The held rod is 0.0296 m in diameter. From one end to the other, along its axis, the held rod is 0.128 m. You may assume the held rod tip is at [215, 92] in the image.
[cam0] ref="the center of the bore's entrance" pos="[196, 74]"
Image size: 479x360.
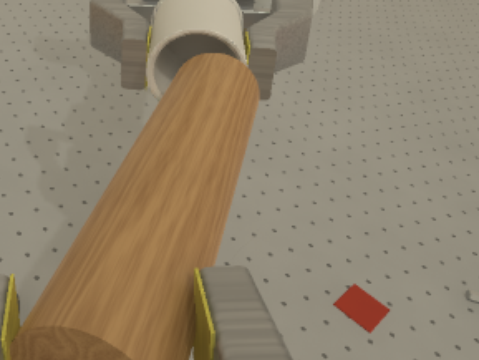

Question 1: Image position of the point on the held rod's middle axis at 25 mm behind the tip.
[201, 124]
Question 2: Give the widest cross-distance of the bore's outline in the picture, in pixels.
87 px
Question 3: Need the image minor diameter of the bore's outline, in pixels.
76 px
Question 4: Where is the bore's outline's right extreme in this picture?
[240, 74]
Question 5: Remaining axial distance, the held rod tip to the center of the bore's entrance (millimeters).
11.5 mm
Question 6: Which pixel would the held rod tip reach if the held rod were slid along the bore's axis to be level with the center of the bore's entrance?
[214, 77]
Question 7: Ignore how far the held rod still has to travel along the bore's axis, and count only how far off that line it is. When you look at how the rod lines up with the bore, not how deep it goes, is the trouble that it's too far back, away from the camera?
Yes
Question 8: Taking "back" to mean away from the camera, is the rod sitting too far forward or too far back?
too far back
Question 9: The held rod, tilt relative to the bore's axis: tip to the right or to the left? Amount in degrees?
Right, 11°
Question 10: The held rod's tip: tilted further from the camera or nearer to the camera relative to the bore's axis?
Further
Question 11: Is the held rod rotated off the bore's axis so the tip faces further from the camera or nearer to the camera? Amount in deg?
Further, 4°
